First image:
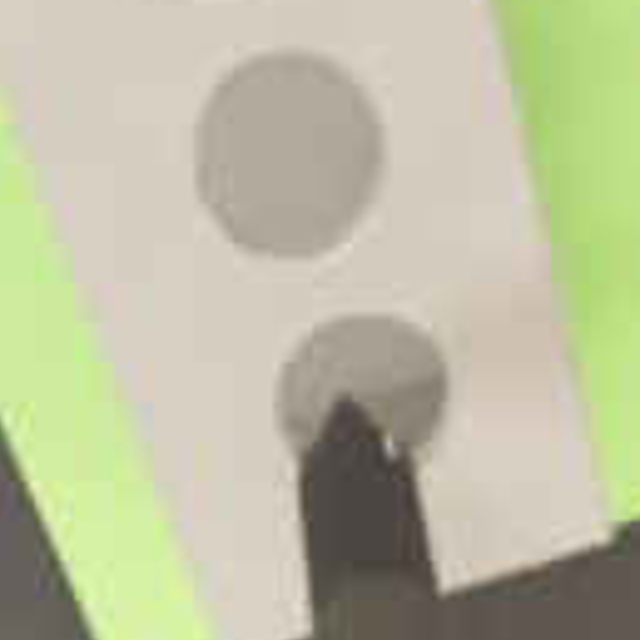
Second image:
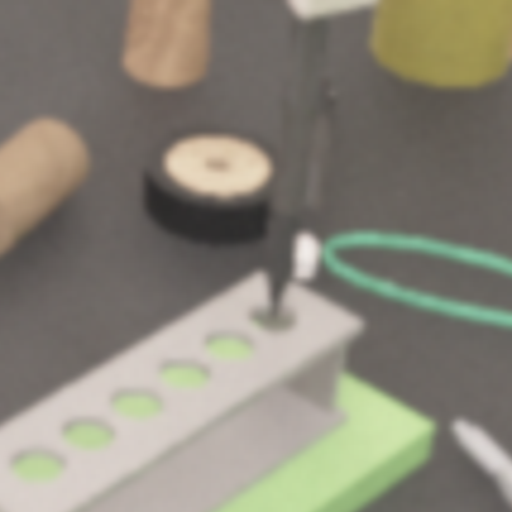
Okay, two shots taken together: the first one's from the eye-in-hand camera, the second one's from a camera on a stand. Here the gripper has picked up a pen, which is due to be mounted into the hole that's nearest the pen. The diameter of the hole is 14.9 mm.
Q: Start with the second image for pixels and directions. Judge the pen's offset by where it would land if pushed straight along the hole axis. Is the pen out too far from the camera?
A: No

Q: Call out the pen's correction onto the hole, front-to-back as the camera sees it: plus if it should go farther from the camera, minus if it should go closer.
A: +2.6 mm
